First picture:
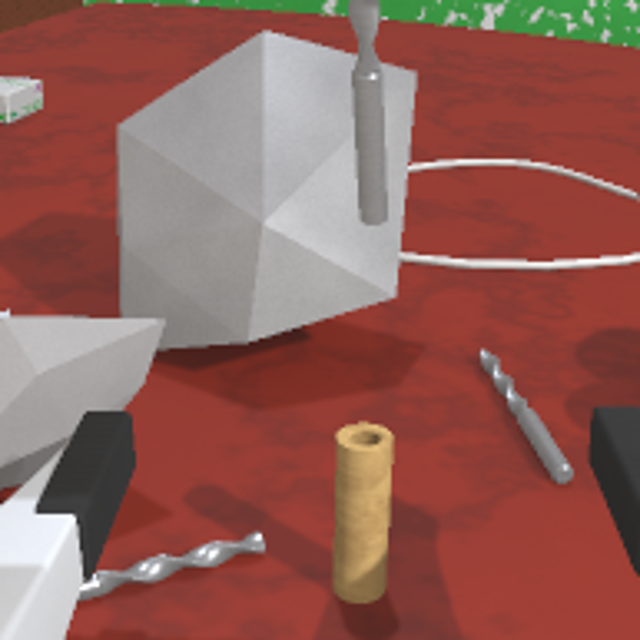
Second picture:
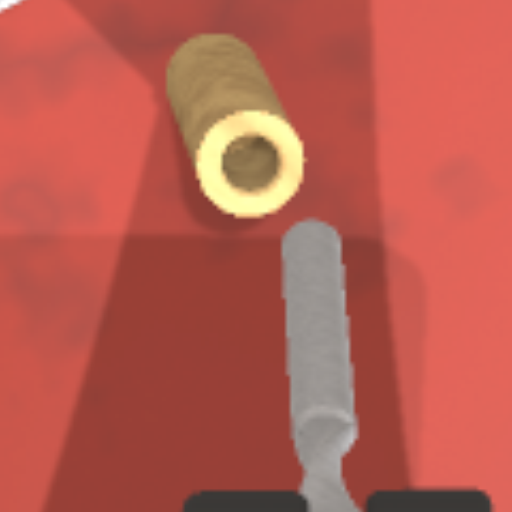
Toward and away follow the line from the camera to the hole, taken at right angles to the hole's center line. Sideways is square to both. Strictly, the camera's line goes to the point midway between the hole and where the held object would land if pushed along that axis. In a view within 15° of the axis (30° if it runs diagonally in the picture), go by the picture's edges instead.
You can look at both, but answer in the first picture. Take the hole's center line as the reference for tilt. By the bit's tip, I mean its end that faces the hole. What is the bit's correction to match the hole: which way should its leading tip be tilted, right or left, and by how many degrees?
Left, 4 degrees
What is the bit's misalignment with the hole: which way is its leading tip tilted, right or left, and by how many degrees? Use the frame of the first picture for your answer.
Right, 4 degrees
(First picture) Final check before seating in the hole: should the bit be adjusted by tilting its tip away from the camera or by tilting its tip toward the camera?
It should be adjusted by tilting its tip 15° toward the camera.
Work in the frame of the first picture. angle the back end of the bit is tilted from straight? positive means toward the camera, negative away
+15°
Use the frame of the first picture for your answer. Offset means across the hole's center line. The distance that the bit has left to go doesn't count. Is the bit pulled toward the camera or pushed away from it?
pushed
